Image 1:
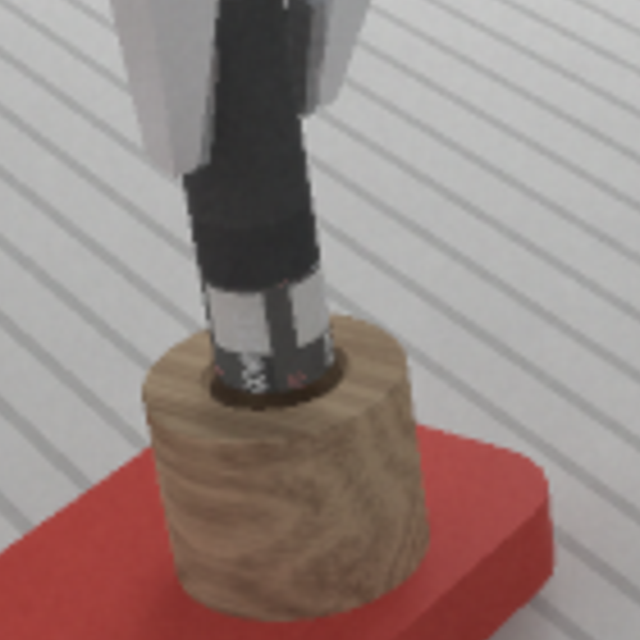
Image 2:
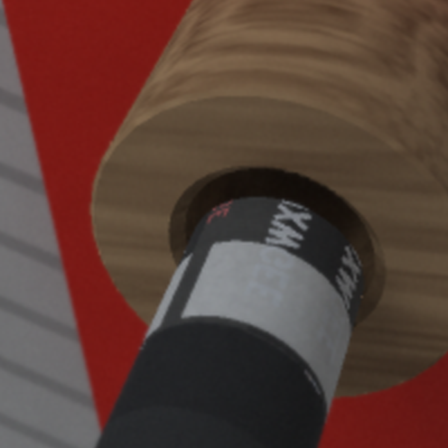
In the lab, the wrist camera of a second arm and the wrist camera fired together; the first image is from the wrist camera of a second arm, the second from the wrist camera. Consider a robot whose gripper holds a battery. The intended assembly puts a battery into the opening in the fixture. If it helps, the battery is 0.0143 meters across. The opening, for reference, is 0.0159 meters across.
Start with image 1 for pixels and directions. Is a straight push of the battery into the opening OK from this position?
Yes. It's lined up and straight, so slide it straight in.
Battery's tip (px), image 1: (276, 365)
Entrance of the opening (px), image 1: (275, 372)
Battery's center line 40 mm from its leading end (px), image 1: (226, 58)
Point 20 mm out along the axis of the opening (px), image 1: (251, 225)
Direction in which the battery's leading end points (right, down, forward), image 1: [0.01, 0.84, 0.54]
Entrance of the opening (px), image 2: (275, 255)
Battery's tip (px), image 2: (276, 265)
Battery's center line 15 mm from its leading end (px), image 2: (224, 404)
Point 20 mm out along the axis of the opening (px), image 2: (203, 446)
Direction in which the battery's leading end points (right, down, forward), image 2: [0.30, -0.49, 0.82]
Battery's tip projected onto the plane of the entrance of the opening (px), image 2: (280, 256)
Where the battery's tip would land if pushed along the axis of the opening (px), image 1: (277, 373)
